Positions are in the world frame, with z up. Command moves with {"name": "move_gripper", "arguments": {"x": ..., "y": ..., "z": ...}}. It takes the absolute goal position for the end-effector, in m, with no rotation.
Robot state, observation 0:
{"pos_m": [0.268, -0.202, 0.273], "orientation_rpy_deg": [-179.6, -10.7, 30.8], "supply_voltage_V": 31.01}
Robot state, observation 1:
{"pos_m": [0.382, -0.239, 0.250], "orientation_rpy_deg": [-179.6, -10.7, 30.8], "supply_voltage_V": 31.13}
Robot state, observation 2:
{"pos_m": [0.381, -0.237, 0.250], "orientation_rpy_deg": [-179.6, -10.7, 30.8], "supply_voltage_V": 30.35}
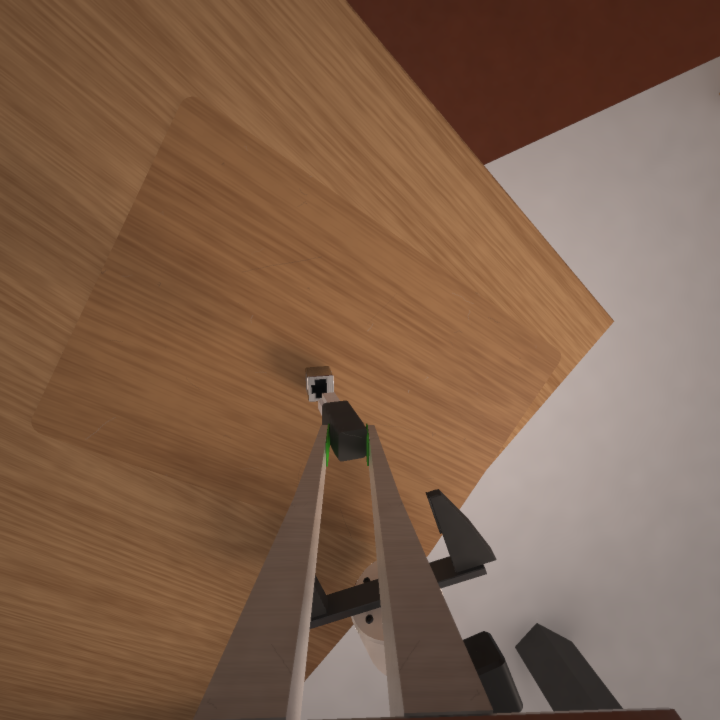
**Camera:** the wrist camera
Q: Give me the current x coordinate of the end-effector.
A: 0.381 m
